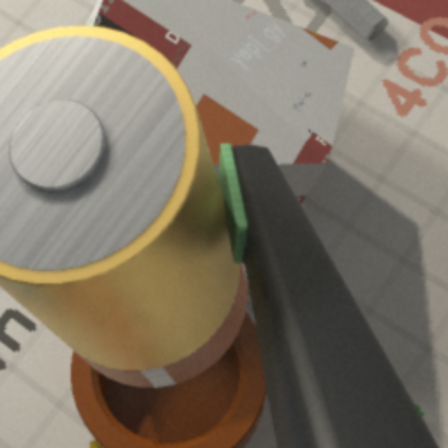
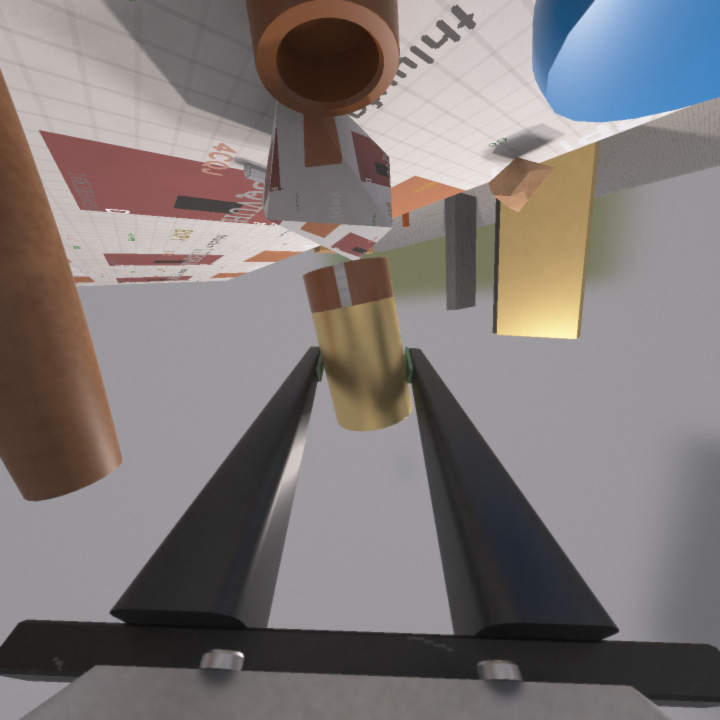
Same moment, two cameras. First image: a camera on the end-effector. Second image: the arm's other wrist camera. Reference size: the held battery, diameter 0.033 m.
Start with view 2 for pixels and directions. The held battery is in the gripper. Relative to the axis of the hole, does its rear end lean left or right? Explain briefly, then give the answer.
Tip at (345, 267)
50 mm back along its center line: (369, 388)
If it were straight, that would be at (357, 390)
The difference has a component of 12.4 px right
At about 2.35 px/mm, that's 12.4 / 2.35 = 5.3 mm
Its rear end leans asin(5.3 / 50) = 6° that way, so its tip points left
Answer: Right
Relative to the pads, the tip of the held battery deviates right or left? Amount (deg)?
12° left
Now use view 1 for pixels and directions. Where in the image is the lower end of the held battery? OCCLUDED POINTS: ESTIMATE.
(152, 293)
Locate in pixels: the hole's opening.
(167, 369)
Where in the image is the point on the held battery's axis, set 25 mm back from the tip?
(123, 247)
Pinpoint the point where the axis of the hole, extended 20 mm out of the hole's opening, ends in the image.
(162, 348)
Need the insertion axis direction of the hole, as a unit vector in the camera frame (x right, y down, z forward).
[0.13, 0.38, 0.92]
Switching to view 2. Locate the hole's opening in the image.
(329, 72)
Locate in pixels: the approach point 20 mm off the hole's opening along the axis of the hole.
(335, 142)
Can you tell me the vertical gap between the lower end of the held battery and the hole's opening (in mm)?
61.4
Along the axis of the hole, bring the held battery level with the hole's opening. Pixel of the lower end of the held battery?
(325, 72)
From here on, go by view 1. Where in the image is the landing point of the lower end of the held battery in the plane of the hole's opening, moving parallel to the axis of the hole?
(172, 369)
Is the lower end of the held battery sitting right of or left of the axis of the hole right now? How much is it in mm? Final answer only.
1.1 mm right
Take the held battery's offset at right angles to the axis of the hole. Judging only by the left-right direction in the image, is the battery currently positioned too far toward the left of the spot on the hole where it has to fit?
No
